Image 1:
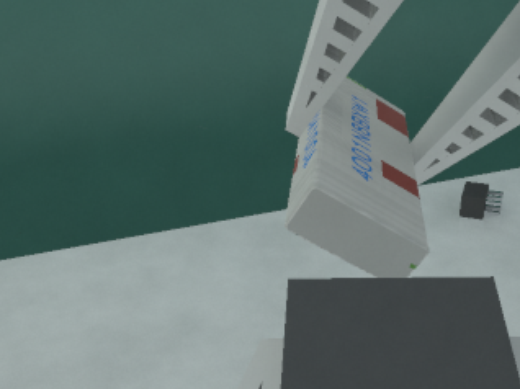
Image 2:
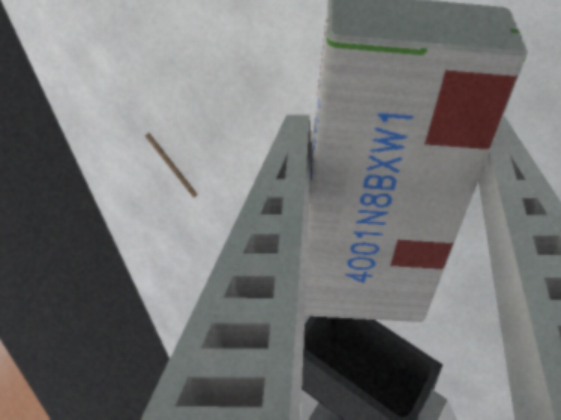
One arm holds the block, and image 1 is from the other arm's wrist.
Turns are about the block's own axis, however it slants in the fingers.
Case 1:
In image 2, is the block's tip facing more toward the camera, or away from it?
away

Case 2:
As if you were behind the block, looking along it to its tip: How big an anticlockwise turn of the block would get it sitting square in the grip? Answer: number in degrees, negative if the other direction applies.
0
